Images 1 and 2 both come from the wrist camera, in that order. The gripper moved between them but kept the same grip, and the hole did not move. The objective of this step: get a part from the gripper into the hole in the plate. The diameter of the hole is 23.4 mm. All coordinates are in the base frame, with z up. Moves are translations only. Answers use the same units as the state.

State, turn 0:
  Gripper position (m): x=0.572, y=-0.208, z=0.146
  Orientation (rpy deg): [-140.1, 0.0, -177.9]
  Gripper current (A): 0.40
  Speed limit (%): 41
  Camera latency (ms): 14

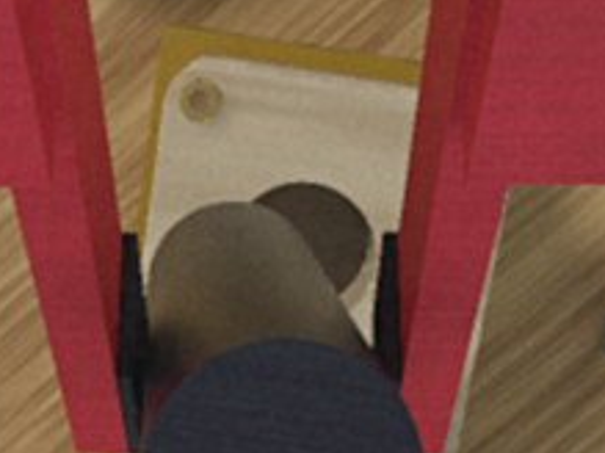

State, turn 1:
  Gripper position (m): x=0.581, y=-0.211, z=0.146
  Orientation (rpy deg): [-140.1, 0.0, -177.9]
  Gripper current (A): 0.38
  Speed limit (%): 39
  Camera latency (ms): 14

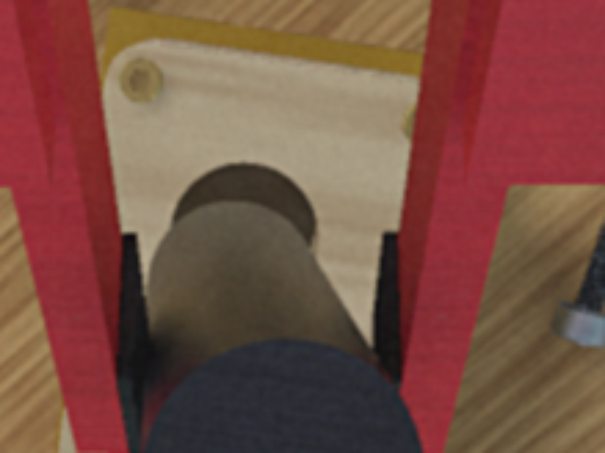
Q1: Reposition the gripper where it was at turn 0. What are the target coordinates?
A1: x=0.572, y=-0.208, z=0.146
